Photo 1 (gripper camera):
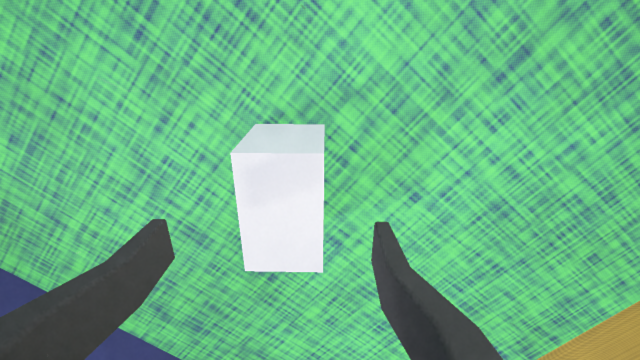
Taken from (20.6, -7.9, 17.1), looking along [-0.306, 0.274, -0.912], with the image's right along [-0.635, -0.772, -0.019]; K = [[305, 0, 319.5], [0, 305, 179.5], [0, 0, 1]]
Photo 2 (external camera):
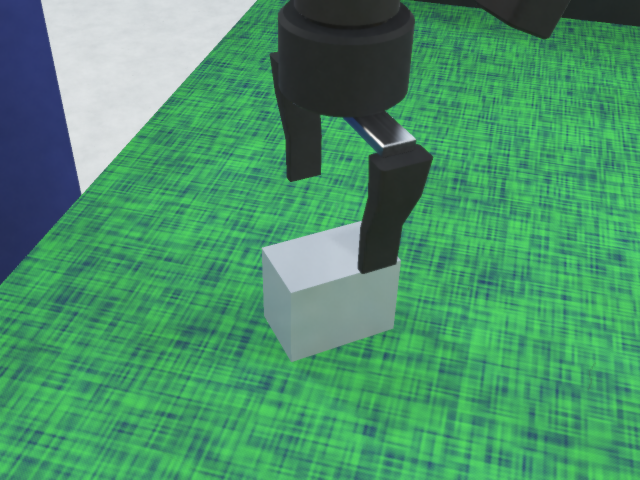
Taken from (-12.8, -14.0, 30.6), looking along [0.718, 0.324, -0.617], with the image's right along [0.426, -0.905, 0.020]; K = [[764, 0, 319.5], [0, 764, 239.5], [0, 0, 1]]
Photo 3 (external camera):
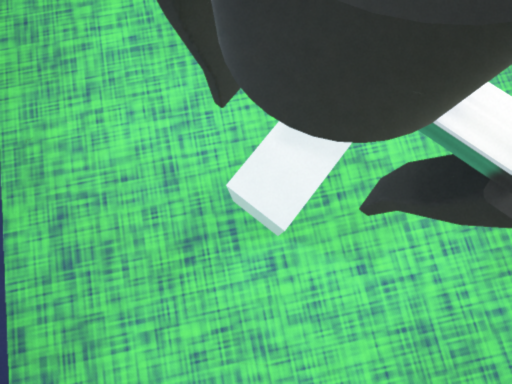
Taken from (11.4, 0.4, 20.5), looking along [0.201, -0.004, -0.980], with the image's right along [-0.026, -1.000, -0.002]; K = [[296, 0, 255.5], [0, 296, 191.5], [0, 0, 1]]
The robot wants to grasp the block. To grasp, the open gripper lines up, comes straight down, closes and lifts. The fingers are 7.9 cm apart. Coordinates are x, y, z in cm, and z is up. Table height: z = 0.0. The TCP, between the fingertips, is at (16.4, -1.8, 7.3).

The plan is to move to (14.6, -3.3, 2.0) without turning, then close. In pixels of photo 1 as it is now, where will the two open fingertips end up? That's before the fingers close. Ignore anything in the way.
(258, 190) and (401, 191)

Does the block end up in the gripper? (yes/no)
no

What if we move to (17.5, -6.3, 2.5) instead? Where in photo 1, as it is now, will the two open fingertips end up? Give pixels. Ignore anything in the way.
(258, 117) and (422, 119)

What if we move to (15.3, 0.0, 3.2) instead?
(201, 226) and (347, 227)
